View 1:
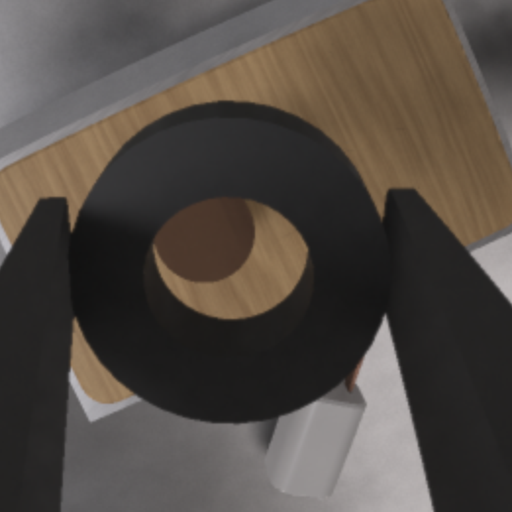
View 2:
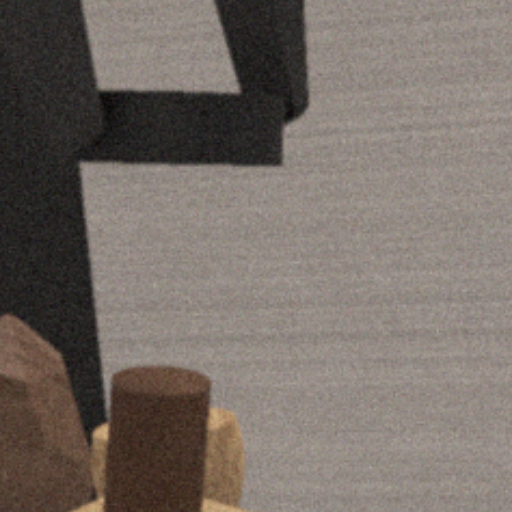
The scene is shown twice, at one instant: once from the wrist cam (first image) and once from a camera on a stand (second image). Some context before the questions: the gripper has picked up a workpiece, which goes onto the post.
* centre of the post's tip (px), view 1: [204, 232]
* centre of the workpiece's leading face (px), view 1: [230, 247]
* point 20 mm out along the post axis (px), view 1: [205, 245]
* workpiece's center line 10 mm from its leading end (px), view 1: [229, 269]
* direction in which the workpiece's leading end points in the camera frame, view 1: [0.08, -0.37, 0.93]
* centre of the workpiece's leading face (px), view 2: [171, 163]
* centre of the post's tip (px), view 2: [161, 380]
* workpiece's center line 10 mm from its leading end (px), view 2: [173, 115]
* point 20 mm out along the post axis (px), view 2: [168, 290]
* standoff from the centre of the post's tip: 48.7 mm
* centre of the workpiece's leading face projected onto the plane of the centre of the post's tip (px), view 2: [156, 387]
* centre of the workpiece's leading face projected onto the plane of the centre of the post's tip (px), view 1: [221, 215]

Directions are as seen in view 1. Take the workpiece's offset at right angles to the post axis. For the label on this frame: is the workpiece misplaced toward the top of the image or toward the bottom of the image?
Top

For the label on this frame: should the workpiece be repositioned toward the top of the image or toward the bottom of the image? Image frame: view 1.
Bottom

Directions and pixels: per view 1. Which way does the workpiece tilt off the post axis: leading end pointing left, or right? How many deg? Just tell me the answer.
4° right

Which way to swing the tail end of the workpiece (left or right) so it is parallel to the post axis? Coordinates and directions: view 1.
right

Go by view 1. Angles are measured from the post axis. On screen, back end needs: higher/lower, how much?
Higher, 10°
